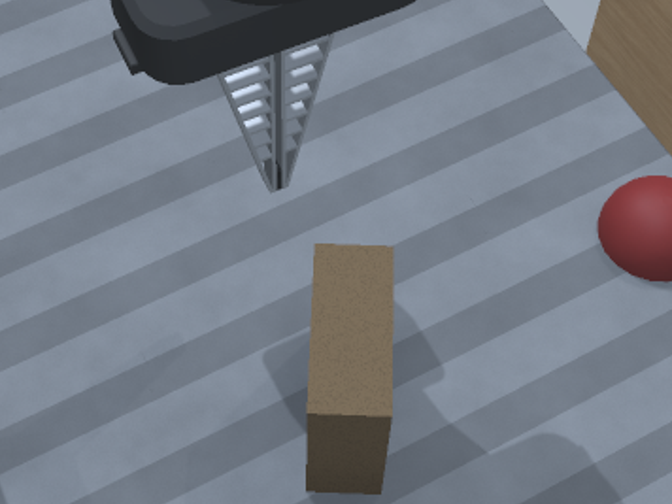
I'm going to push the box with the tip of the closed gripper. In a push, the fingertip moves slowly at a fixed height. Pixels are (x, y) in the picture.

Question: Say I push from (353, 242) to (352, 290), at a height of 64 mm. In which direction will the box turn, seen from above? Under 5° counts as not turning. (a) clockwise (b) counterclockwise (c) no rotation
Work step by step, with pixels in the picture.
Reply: In the picture, it goes mostly down.
The center of mass is at (348, 372). Projected to the push's height, it's at (350, 352).
The push's line passes through the center of mass.
Pushing down, through the center of mass, slides it with almost no turn.
Answer: c
